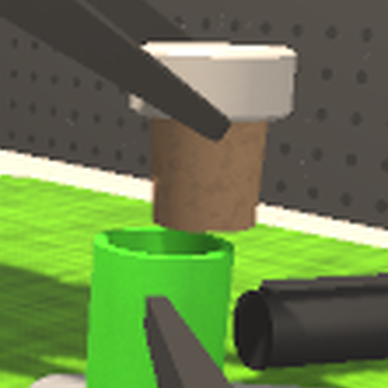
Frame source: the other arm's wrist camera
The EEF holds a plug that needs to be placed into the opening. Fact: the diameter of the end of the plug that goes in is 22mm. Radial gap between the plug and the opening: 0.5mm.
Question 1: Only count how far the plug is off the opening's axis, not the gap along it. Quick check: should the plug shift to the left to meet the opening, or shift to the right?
It should shift to the left.
